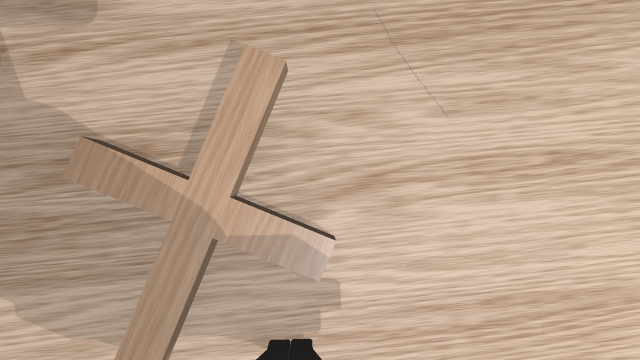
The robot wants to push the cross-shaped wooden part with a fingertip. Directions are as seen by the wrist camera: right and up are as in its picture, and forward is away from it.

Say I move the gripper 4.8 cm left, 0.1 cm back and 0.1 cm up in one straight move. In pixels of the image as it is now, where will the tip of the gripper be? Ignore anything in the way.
(174, 348)

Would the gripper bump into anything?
Yes

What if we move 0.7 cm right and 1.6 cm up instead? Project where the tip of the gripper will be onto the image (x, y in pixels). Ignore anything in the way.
(307, 311)
